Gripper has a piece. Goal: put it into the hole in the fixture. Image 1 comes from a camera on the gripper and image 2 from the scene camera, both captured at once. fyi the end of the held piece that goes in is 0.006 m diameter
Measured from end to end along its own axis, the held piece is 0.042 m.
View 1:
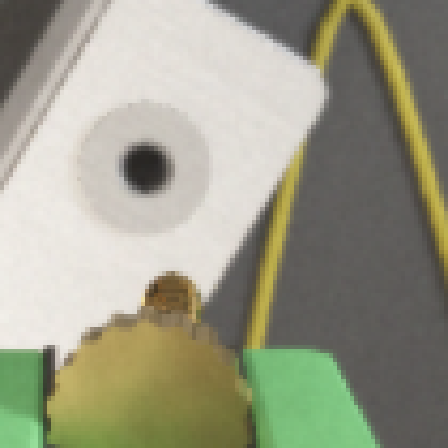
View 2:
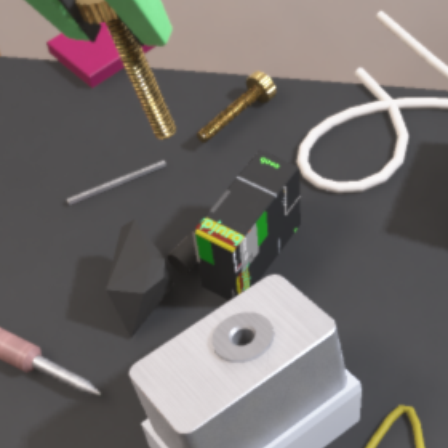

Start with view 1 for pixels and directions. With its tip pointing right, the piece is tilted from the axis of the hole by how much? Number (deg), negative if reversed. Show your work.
Tip at (172, 300)
30 mm back along its center line: (156, 378)
If it were straight, that would be at (198, 378)
The difference has a component of 42.0 px left
At about 12.79 px/mm, that's 42.0 / 12.79 = 3.3 mm
Its tail end leans asin(3.3 / 30) = 6° that way, so its tip points right
Final answer: 6
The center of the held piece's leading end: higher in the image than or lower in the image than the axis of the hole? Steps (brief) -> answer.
Tip at (172, 300), hole at (145, 169)
Gap along the axis ≈ 83.8 mm
Pushed straight in, it lands at (134, 190)
Its miss has a component of 20.4 px down in the image
Scale that way ≈ 6.55 px/mm
Offset = 20.4 / 6.55 = 3.1 mm
Final answer: Lower
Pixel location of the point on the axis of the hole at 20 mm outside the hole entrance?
(152, 186)
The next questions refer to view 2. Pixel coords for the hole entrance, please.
(242, 335)
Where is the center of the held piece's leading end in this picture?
(166, 133)
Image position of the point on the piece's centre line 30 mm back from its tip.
(123, 34)
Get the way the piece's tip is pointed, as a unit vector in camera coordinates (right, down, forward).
[0.28, 0.74, 0.61]
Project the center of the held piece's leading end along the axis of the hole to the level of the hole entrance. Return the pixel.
(233, 341)
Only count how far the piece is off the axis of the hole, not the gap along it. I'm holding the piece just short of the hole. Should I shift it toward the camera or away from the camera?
I should shift it away from the camera.
